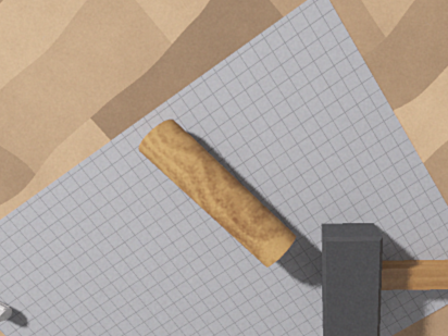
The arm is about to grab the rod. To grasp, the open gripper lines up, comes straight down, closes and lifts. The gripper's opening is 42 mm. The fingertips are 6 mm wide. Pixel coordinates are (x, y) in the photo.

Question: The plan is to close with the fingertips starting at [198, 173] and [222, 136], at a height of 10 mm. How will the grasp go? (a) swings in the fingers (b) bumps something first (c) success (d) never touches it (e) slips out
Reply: b
